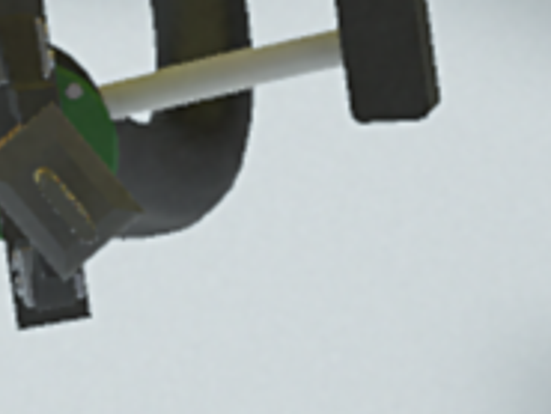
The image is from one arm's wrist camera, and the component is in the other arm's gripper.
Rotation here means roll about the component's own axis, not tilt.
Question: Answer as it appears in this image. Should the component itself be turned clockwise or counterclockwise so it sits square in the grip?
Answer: clockwise
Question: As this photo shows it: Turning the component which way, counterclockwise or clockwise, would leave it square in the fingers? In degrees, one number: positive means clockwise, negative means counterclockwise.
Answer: 31
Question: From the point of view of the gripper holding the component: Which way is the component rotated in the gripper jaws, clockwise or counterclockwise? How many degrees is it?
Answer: clockwise, 31°
